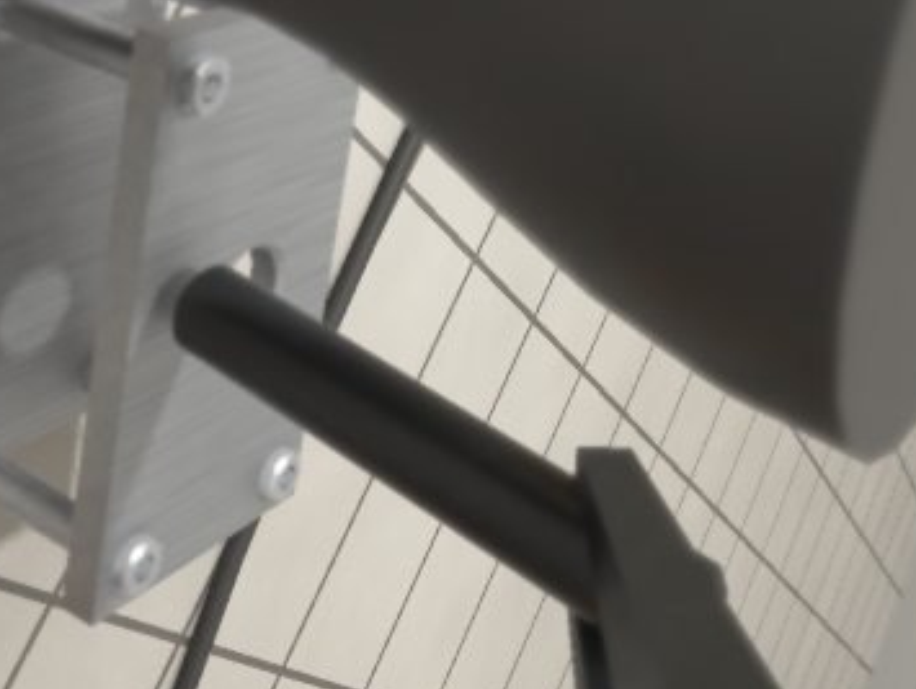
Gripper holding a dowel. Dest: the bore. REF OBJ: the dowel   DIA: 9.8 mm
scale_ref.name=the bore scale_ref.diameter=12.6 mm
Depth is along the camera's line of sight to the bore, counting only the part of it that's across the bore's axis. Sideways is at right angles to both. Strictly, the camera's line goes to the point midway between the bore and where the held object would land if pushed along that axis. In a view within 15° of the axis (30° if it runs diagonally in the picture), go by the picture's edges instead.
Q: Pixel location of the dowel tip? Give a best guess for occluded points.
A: (200, 303)
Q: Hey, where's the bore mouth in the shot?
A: (248, 303)
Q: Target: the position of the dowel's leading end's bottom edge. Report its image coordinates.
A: (182, 336)
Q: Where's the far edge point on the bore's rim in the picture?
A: (272, 314)
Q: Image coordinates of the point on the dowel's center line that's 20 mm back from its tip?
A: (337, 391)
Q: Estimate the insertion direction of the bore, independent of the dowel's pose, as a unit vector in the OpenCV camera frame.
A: [-0.80, -0.25, 0.54]
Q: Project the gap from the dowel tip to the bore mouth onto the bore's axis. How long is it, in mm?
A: 3 mm
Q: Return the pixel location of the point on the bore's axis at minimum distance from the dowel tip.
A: (266, 311)
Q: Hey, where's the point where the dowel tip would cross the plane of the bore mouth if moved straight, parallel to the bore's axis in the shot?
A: (181, 294)
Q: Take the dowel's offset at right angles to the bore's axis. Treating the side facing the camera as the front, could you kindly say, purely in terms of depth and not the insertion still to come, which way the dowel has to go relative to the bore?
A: Toward the back
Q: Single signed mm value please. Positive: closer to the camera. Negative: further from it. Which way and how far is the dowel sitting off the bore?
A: 14
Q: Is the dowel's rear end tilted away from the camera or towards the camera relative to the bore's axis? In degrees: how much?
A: 7° towards
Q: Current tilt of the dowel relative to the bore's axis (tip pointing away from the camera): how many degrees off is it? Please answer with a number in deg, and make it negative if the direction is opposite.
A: 7
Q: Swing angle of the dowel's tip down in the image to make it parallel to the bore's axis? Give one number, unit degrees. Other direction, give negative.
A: 5
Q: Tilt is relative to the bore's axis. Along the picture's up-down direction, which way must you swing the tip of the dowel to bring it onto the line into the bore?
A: Downward
